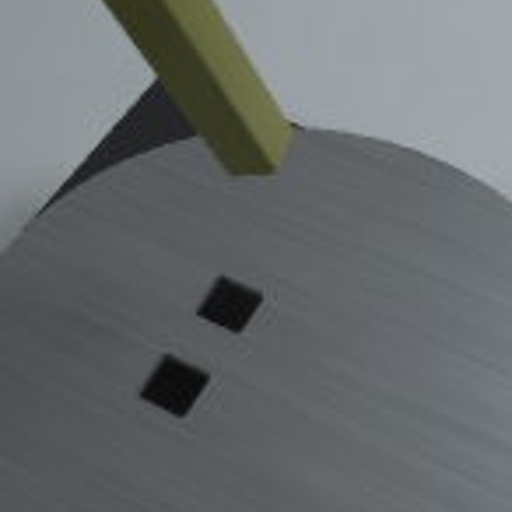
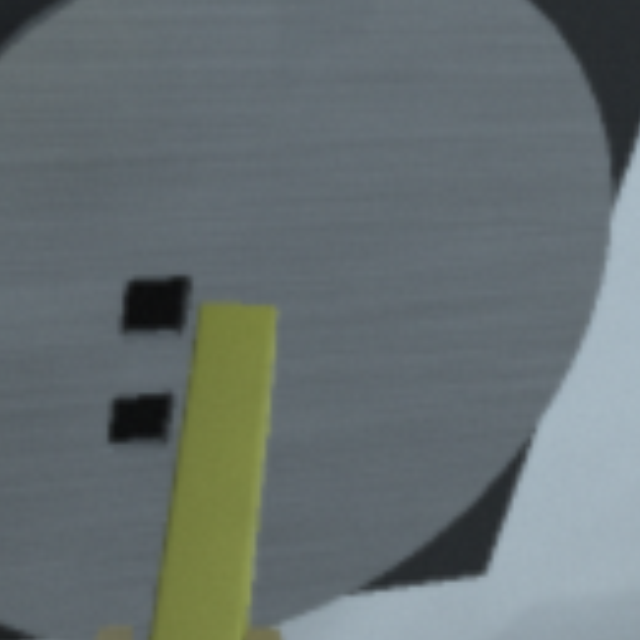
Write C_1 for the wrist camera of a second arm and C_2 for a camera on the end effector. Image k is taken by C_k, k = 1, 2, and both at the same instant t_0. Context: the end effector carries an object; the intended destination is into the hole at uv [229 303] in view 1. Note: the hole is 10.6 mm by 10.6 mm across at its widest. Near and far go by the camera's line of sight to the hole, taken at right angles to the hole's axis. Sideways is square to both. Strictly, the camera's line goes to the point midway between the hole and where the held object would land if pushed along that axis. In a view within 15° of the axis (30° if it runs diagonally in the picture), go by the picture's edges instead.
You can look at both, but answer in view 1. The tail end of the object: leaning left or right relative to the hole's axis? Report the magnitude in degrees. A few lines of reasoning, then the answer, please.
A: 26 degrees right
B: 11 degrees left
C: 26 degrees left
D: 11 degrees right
Leading end at (262,154)
30 mm back along its center line: (173,22)
If it were straight, that would be at (261,10)
The difference has a component of 88.4 px left
At about 6.73 px/mm, that's 88.4 / 6.73 = 13.1 mm
Its tail end leans asin(13.1 / 30) = 26° that way, so its leading end points right
Answer: C

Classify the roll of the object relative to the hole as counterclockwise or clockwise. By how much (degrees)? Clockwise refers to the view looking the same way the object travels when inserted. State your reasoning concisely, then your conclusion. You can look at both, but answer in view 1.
Across its leading end, its midline runs from (240,156) to (284,153)
Matched to the hole, that would run from (242,153) to (282,156)
So it's rolled about 9° counterclockwise
Answer: Counterclockwise, 9 degrees

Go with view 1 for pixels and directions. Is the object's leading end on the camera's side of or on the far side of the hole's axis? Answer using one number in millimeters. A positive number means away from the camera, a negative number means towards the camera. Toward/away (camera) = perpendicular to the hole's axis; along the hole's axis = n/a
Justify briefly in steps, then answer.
View 1: leading end at (262,154), hole at (229,303)
View 2: leading end at (237,332), hole at (155,309)
Let g be the gap along the axis, d the offset away from view 1's camera, and s the offset to the right in view 1
s ≈ 7.0 mm
In view 1 it looks 25.6 mm out along the axis: 0.56 g + 0.82 d - 0.03 s = 25.6
In view 2 it looks 8.1 mm out along the axis: 0.61 g - 0.79 d + 0.04 s = 8.1
Solving: g = 28.4 mm, d = 12.1 mm
Answer: 12.1

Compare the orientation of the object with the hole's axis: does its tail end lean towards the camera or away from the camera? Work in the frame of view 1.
Away
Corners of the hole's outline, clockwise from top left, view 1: (219,274), (266,295), (239,335), (191,312)
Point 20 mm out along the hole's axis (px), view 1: (225,239)
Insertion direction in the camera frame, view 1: [0.01, 0.54, 0.84]
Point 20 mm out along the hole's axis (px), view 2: (201,384)
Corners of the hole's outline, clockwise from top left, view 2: (125,279), (193,275), (184,337), (118,342)
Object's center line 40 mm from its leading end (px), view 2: (208,560)
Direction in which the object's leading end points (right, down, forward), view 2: [0.10, -0.80, 0.59]
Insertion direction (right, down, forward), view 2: [-0.34, -0.69, 0.64]
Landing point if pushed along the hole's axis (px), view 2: (166,224)
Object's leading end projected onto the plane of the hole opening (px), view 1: (262,254)

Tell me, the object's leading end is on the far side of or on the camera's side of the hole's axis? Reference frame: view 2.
Camera's side
